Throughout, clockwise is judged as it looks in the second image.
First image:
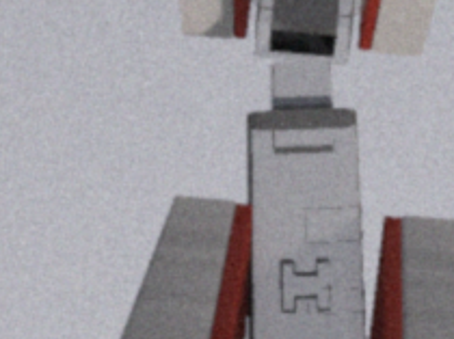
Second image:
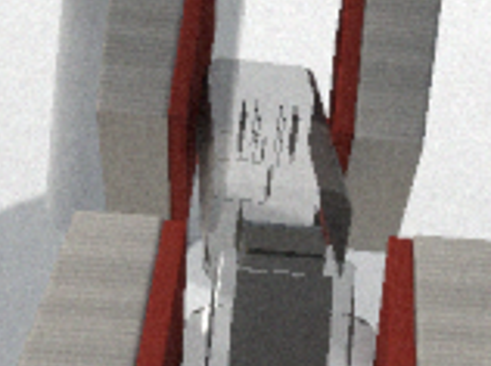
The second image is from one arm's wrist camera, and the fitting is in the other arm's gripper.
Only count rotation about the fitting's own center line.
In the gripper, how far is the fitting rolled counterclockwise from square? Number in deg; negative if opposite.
-2
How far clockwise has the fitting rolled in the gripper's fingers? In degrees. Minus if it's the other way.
+2
